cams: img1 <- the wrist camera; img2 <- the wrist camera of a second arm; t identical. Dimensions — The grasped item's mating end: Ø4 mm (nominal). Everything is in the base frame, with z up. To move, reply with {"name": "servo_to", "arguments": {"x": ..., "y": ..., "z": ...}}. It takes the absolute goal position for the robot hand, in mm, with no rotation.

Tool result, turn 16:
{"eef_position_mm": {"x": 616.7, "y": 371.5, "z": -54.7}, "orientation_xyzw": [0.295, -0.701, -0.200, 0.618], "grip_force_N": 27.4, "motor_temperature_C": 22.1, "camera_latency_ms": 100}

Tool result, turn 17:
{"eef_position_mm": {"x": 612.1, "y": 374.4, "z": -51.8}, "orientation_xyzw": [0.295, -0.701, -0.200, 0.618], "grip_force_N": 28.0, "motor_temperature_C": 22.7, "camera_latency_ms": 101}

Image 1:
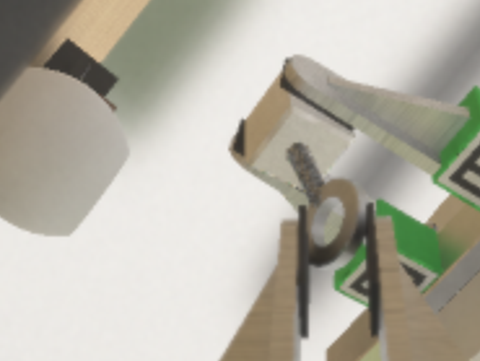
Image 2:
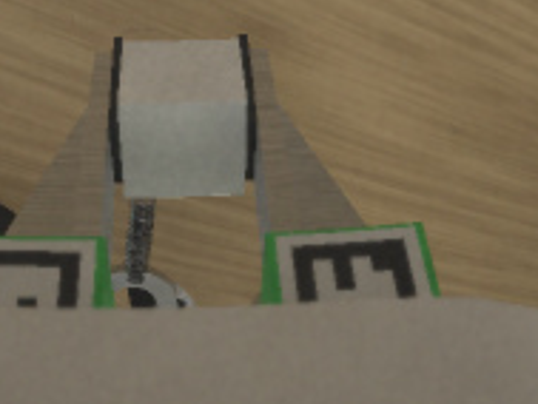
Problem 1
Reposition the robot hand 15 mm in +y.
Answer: {"name": "servo_to", "arguments": {"x": 612.1, "y": 389.4, "z": -51.8}}
